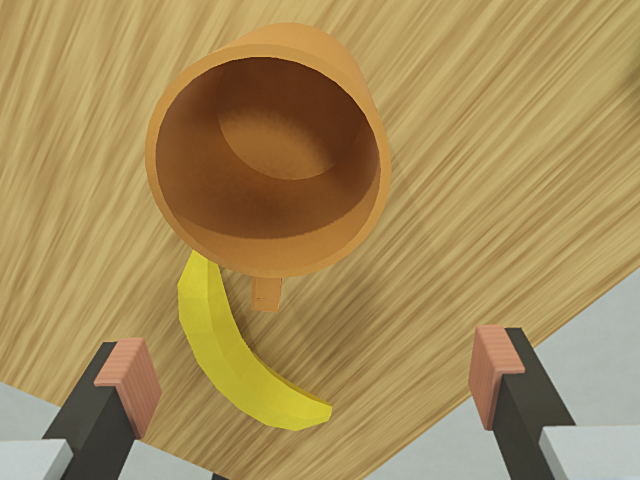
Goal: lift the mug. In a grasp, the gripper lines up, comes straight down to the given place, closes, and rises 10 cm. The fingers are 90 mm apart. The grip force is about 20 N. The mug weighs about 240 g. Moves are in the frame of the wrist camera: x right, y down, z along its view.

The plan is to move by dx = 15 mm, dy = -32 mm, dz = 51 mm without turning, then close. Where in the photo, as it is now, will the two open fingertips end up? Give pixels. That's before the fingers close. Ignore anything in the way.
[237, 251] and [464, 241]

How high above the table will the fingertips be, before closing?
81 mm

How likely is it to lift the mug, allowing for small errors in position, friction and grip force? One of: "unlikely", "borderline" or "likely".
unlikely
